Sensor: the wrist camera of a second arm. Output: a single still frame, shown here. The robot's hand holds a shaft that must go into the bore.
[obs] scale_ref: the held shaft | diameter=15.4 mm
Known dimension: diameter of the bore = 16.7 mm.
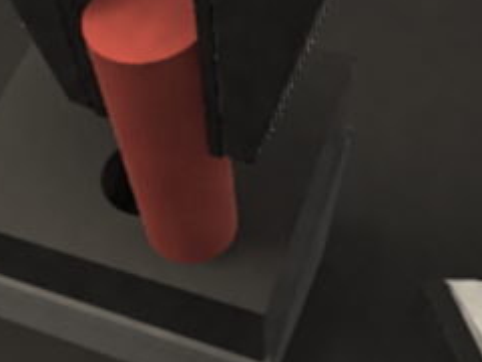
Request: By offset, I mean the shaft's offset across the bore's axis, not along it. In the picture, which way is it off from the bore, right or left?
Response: right

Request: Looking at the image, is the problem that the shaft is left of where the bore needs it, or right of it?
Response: It's right of it.

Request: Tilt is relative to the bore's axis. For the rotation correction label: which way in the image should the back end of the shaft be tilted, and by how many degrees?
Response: Right, 2°

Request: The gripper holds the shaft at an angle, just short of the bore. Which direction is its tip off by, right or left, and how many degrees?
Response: Right, 2 degrees

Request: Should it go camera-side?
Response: No.
